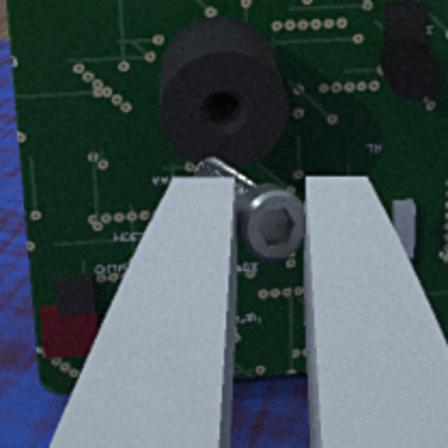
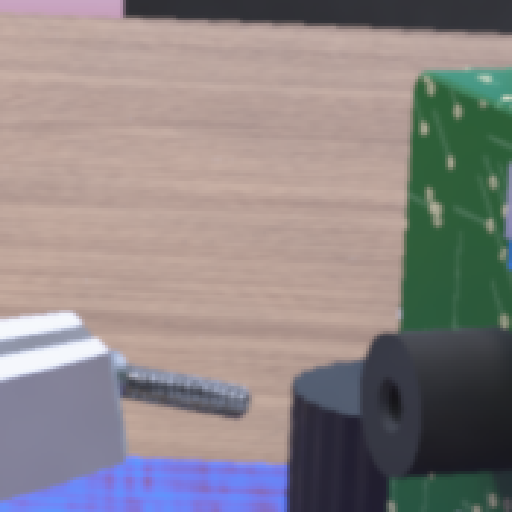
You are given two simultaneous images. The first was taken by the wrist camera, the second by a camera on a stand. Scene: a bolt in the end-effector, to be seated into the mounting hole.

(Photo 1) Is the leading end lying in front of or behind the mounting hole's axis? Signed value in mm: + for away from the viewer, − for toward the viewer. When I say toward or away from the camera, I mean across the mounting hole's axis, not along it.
-1

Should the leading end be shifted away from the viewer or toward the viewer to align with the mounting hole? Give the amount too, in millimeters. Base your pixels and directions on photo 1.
Away, 1 mm

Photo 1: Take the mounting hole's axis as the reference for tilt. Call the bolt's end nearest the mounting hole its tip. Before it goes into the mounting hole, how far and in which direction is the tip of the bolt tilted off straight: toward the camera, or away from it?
14.9° away from the camera

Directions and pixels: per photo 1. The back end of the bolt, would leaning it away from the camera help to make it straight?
Yes
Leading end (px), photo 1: (210, 175)
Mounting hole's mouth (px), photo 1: (224, 111)
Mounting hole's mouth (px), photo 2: (390, 405)
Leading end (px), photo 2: (239, 402)
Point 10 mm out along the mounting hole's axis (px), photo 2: (309, 409)
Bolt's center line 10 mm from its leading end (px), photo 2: (171, 389)
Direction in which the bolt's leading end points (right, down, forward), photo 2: [0.84, 0.17, 0.52]
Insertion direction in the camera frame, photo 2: [0.97, -0.04, 0.26]
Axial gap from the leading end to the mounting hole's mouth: 18 mm
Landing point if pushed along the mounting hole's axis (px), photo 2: (381, 394)
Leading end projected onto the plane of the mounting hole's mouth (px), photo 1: (205, 108)
